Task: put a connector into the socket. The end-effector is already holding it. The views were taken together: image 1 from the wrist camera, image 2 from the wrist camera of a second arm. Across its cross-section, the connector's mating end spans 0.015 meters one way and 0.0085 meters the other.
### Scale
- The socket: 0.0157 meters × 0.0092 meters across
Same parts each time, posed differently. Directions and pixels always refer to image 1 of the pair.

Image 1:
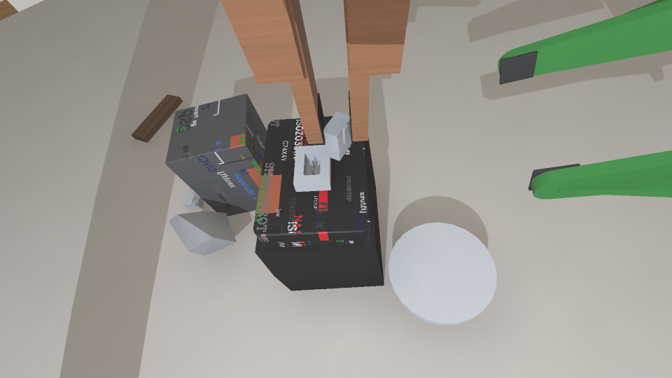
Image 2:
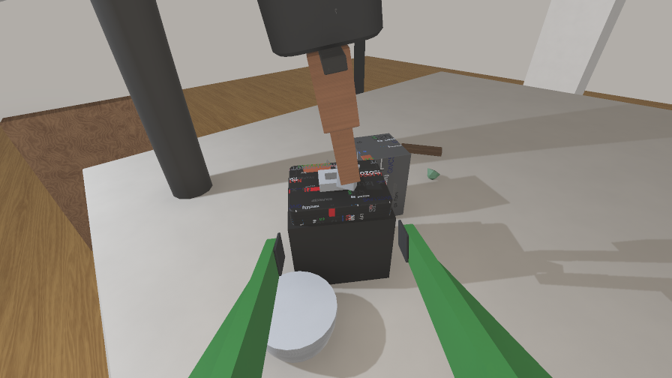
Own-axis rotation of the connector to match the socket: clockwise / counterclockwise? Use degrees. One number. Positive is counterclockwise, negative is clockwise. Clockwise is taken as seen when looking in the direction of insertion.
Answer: 29
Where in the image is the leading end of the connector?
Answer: [339, 149]
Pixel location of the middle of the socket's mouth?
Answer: [312, 163]

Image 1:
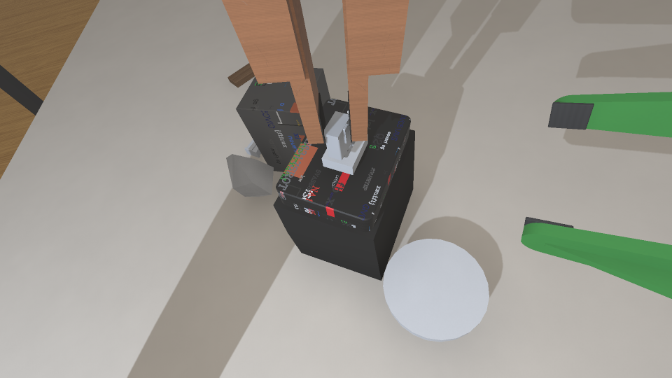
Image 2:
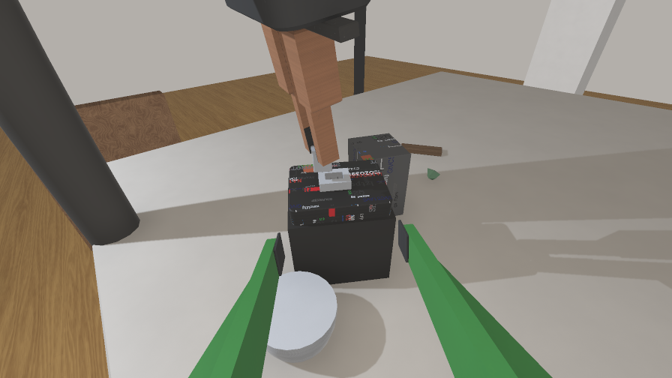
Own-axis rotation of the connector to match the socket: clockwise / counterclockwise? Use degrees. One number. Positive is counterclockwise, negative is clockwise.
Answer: 2
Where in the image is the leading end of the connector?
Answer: [340, 149]
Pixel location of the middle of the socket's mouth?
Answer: [345, 146]

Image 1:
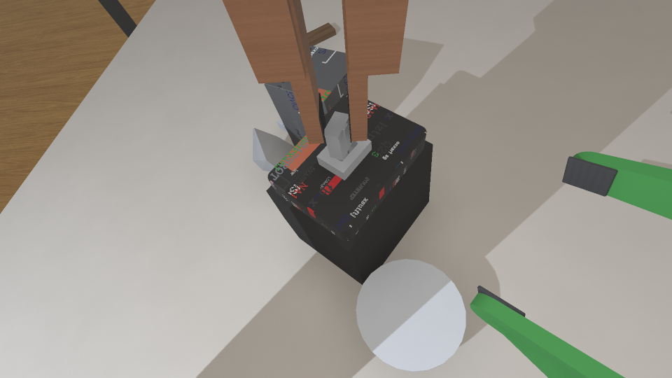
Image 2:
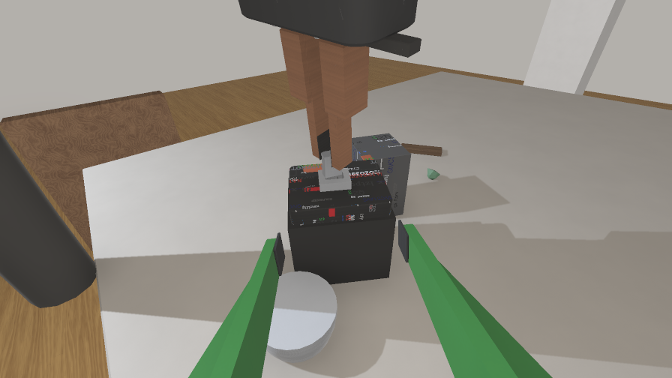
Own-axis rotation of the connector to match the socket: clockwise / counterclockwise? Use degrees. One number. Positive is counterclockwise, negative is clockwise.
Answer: -15
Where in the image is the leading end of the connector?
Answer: [341, 148]
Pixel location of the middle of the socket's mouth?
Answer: [343, 148]

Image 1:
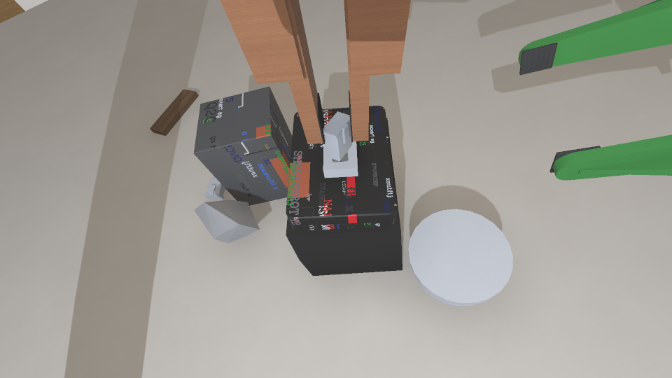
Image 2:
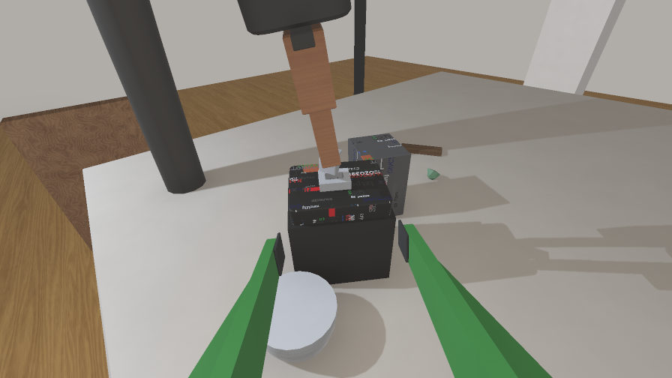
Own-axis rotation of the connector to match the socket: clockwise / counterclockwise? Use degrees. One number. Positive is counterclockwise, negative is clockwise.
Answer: 31
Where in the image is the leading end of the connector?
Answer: [339, 150]
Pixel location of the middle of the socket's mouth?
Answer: [340, 151]

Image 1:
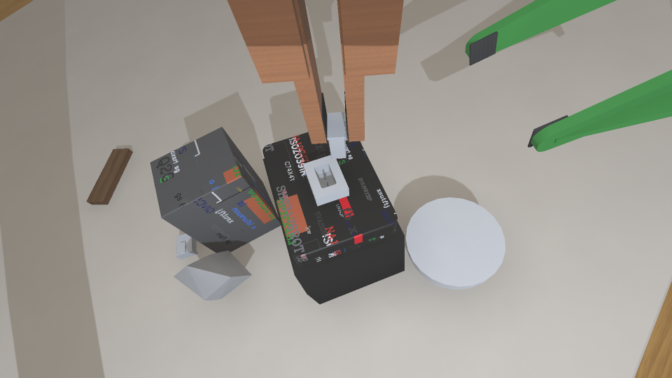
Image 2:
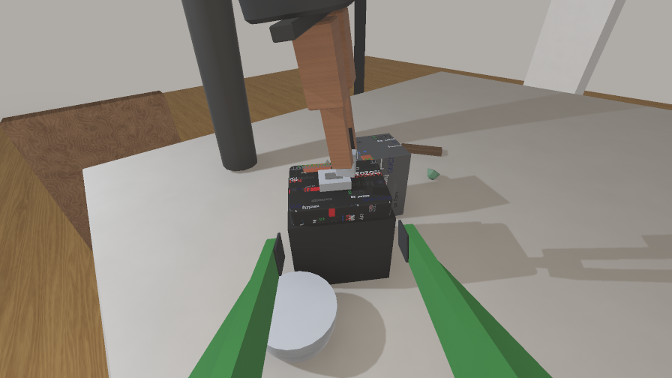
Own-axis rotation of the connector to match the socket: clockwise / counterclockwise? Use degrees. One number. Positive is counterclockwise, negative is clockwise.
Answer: 18
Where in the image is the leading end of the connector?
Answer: [338, 148]
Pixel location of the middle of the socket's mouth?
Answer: [325, 175]

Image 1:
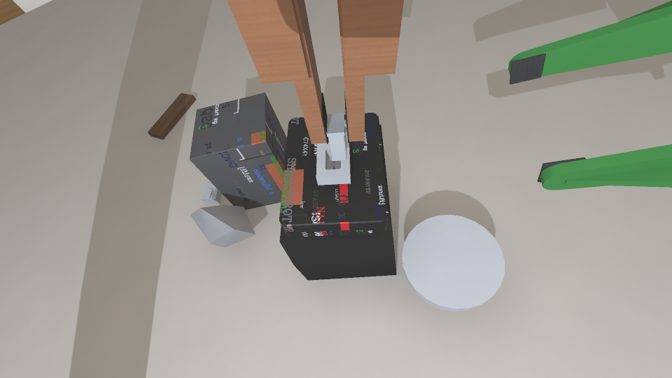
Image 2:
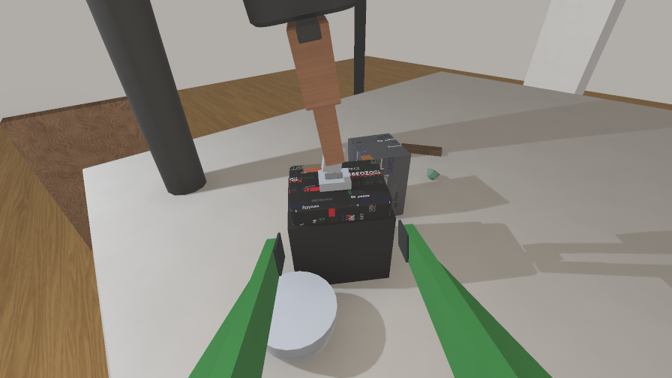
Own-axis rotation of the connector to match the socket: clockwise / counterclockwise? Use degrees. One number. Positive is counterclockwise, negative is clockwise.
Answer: 0
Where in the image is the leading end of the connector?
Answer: [339, 151]
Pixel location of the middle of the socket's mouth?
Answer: [333, 158]
